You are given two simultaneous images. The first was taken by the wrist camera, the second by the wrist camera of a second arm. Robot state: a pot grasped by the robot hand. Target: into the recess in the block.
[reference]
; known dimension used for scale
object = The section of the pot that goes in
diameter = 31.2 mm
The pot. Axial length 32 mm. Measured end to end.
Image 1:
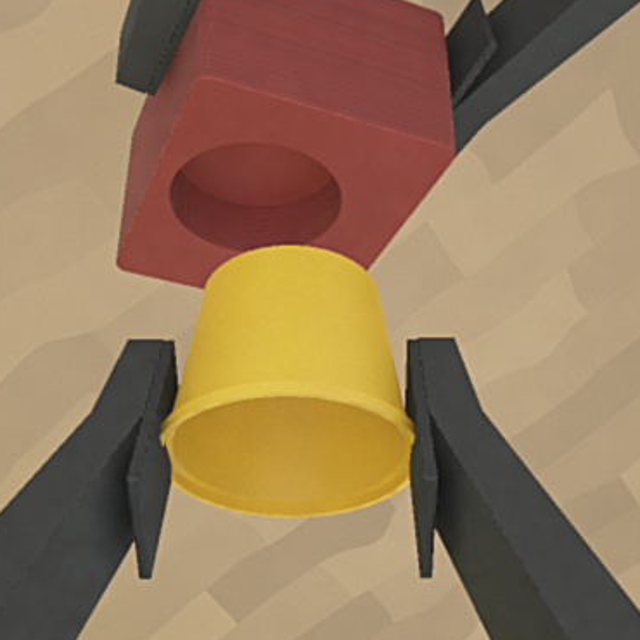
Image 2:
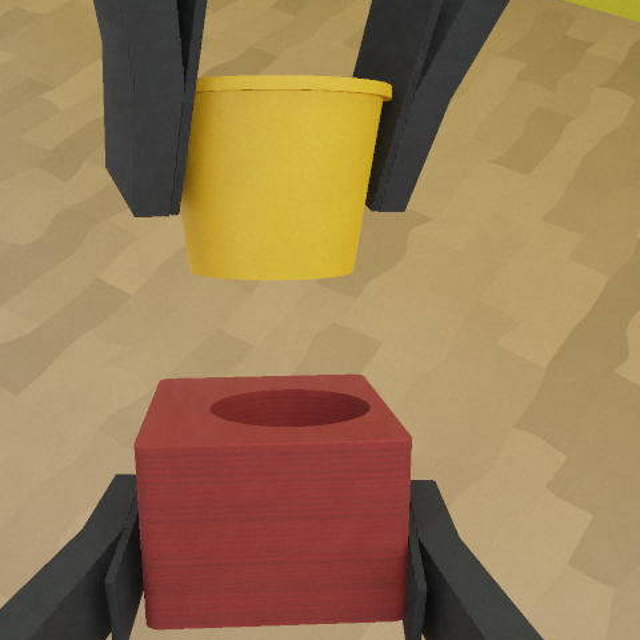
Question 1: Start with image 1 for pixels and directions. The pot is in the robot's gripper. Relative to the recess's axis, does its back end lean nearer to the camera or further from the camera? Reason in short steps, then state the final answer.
If it were straight, the pot would be seen about 56° from end-on
It's seen about 54° from end-on
Its back end leans 56 - 54 = 2° nearer to the camera, so its leading end points further from the camera
Answer: Nearer
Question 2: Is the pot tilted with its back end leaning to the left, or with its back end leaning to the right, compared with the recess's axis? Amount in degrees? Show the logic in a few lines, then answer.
Leading end at (291, 301)
30 mm back along its center line: (289, 450)
If it were straight, that would be at (288, 454)
The difference has a component of 0.2 px to the right
At about 6.16 px/mm, that's 0.2 / 6.16 = 0.0 mm
Its back end leans asin(0.0 / 30) = 0° that way
Answer: 0°
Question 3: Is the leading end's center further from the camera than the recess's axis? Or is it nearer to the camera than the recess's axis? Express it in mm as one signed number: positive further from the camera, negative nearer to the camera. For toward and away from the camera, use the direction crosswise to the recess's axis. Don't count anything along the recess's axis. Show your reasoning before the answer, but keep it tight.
Image 1: leading end at (291, 301), recess at (255, 201)
Image 2: leading end at (271, 270), recess at (290, 406)
Let g be the gap along the axis, d the offset away from image 1's camera, and s the offset to the right in image 1
s ≈ 7.3 mm
In image 1 it looks 17.3 mm out along the axis: 0.78 g + 0.63 d - 0.01 s = 17.3
In image 2 it looks 26.2 mm out along the axis: 0.97 g + 0.21 d - 0.09 s = 26.2
Solving: g = 29.7 mm, d = -9.2 mm
Answer: -9.2
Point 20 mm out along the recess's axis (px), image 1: (252, 283)
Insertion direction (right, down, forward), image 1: [0.01, -0.84, 0.54]
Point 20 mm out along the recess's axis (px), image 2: (289, 312)
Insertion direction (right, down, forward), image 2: [0.02, 0.95, 0.30]
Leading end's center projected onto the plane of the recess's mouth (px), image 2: (273, 418)
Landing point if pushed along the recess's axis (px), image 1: (294, 174)
